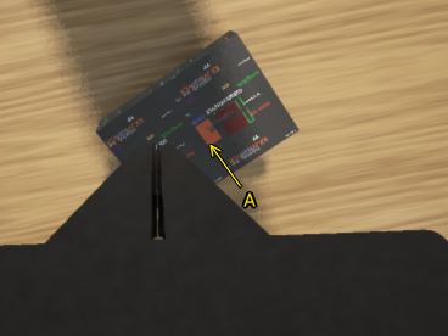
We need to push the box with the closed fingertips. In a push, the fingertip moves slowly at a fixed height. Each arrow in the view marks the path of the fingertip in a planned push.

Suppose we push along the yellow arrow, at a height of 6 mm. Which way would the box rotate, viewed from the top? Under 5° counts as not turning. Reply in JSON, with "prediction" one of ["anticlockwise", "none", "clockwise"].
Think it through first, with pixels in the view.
The push goes from [240, 186] to [210, 145].
In the view, it goes mostly up.
The center of mass is at [196, 125].
The push's line passes through the center of mass.
Pushing up, through the center of mass, slides it with almost no turn.
Answer: {"prediction": "none"}
